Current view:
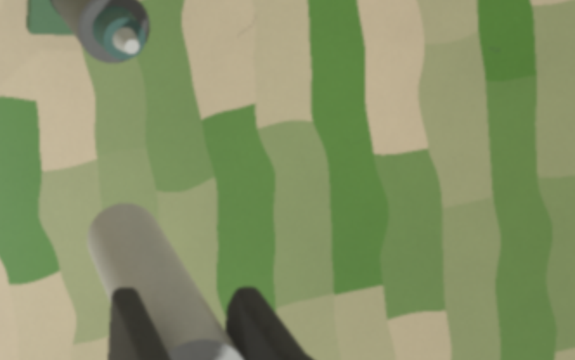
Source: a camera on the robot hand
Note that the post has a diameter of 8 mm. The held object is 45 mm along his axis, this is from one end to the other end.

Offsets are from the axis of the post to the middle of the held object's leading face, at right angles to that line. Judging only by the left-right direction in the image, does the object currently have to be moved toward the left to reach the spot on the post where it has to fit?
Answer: No
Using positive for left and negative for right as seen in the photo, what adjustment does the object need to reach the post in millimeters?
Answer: -4.5 mm
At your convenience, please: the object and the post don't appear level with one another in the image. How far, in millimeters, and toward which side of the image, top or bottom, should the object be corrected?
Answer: Toward the top, 25.2 mm
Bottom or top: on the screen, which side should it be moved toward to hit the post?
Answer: top
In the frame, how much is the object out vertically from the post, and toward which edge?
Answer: 25.2 mm, toward the bottom edge
